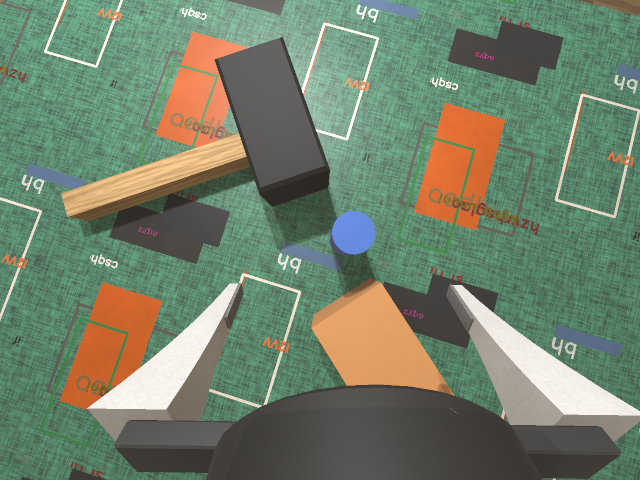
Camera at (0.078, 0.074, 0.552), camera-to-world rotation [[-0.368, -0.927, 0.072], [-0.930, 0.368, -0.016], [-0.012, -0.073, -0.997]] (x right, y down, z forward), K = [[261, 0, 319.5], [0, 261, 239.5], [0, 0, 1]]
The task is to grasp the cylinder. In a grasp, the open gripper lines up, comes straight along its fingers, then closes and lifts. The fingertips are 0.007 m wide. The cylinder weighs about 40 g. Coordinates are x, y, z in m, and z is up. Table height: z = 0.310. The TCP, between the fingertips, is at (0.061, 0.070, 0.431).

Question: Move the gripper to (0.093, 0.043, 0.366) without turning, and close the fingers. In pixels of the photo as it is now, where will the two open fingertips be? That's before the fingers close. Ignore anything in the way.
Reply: (290, 222) and (421, 223)

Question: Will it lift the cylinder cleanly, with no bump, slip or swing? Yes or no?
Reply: Yes

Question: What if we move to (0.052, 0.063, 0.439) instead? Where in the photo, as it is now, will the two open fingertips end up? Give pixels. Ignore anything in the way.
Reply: (259, 304) and (478, 305)

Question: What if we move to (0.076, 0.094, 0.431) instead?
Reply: (182, 277) and (385, 278)

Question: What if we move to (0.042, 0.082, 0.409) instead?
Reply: (247, 325) and (421, 327)

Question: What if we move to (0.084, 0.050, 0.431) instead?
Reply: (264, 227) and (466, 228)
